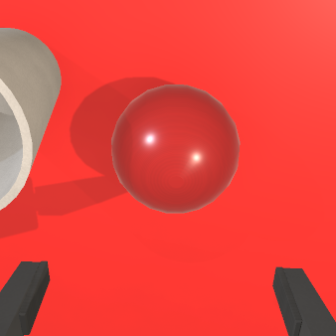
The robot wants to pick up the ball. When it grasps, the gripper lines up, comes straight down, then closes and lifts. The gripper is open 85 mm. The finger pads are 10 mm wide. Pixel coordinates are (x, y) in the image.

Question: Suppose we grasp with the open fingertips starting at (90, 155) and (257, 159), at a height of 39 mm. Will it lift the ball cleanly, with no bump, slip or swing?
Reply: Yes
